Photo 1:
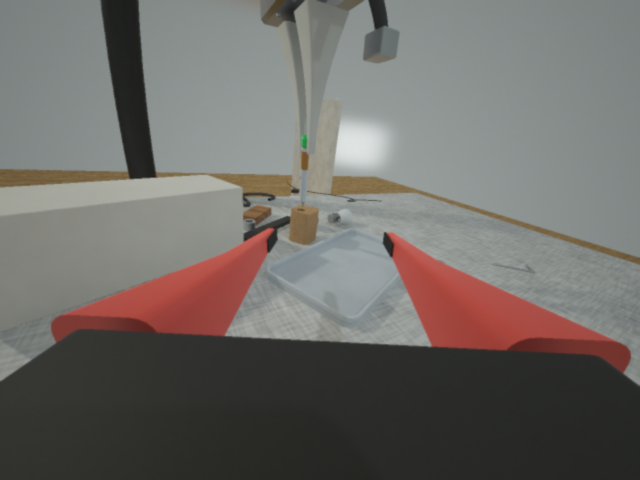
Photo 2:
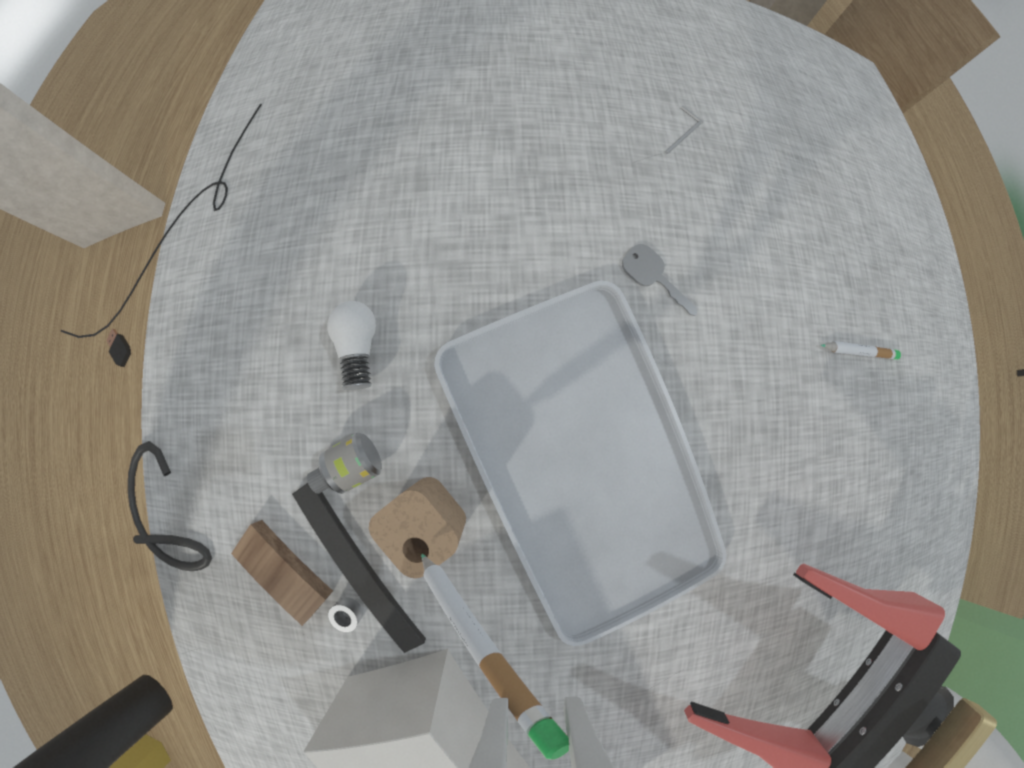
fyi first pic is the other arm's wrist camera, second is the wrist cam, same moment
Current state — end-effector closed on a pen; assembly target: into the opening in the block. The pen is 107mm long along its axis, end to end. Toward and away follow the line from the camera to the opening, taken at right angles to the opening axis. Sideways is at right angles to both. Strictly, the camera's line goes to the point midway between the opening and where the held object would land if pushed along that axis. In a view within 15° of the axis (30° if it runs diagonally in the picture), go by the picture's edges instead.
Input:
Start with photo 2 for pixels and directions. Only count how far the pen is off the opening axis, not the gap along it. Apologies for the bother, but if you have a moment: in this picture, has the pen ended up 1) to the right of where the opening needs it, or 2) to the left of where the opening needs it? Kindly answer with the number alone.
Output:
1
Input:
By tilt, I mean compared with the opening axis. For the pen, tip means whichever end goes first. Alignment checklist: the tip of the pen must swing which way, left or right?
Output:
right
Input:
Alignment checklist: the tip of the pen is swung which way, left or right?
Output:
left
